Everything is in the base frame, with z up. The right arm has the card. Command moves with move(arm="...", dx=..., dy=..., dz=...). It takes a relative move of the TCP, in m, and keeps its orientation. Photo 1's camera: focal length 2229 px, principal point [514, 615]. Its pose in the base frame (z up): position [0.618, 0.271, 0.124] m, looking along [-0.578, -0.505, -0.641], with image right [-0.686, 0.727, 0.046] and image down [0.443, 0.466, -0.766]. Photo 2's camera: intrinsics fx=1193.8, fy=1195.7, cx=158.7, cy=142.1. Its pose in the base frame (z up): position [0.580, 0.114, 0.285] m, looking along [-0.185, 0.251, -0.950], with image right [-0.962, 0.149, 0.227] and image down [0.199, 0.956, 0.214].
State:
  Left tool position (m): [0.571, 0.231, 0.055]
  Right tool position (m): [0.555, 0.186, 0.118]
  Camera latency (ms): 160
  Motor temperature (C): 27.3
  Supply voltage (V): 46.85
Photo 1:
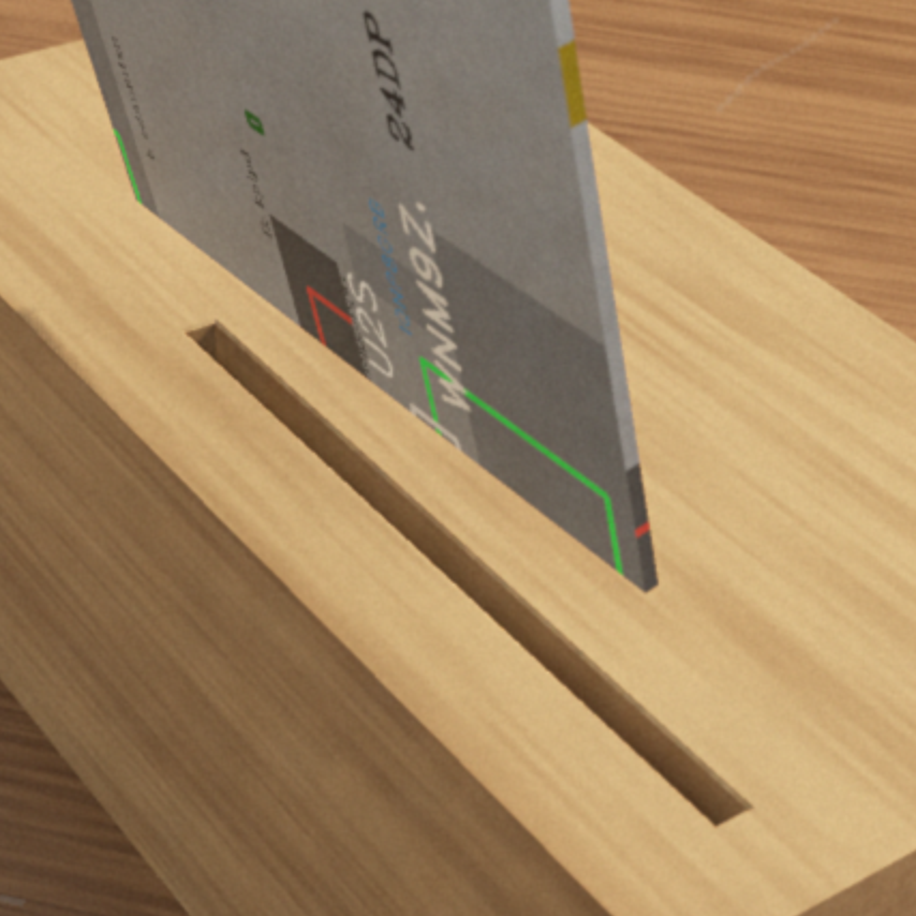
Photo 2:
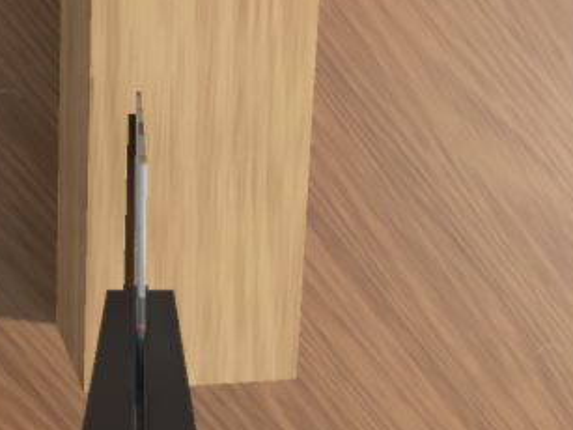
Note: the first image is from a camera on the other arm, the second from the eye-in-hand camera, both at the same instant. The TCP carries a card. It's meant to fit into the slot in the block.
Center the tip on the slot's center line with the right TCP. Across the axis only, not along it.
move(arm="right", dx=0.001, dy=0.007, dz=0.000)
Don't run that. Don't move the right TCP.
move(arm="right", dx=0.000, dy=0.000, dz=0.000)
